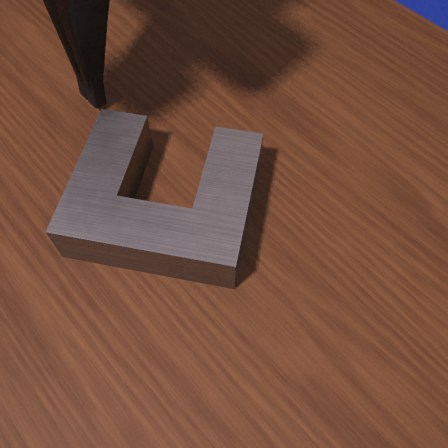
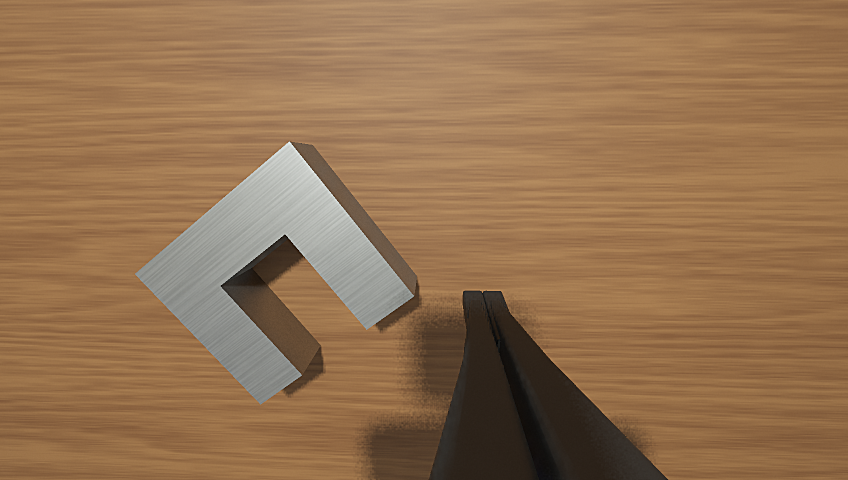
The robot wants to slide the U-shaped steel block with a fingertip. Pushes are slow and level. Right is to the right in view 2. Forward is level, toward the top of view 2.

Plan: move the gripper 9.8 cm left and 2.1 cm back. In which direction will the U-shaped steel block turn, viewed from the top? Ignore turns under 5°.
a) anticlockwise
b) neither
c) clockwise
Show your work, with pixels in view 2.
The push goes from [481, 297] to [278, 336].
In view 2, it goes mostly left.
The center of mass is at [279, 266]. Projected to the push's height, it's at [287, 261].
The push's line passes below the center of mass.
Pushing left, below the center of mass, turns it clockwise.
Answer: c
